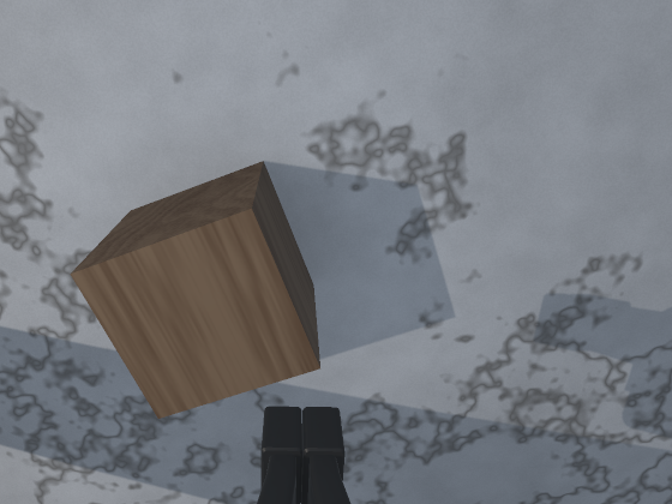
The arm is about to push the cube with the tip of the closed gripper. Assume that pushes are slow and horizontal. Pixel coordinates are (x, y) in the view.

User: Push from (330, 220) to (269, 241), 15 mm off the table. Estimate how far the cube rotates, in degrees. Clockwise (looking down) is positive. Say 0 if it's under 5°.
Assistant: 0

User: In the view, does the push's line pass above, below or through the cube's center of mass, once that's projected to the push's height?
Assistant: Through it

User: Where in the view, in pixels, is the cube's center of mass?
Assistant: (214, 280)
